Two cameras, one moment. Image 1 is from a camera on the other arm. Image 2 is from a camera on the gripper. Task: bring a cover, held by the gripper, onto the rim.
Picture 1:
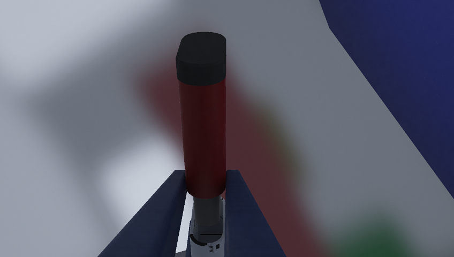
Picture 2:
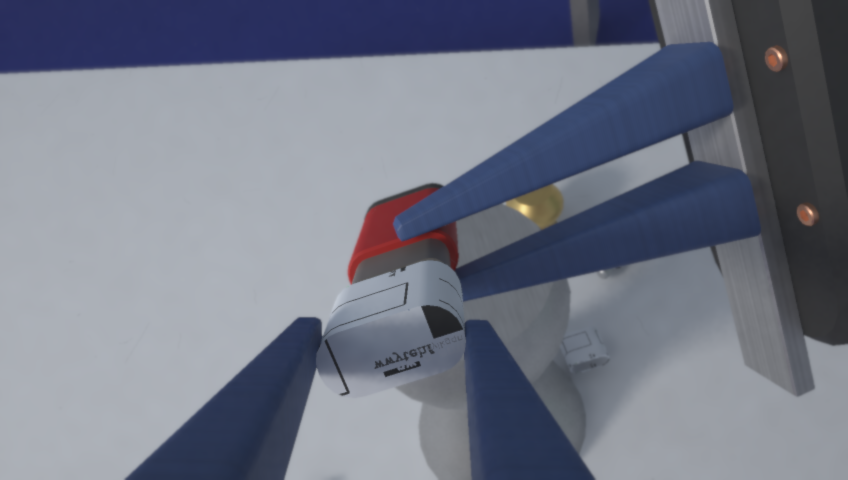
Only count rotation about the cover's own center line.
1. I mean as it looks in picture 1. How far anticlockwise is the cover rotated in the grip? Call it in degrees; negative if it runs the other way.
-20
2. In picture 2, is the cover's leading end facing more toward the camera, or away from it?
Away
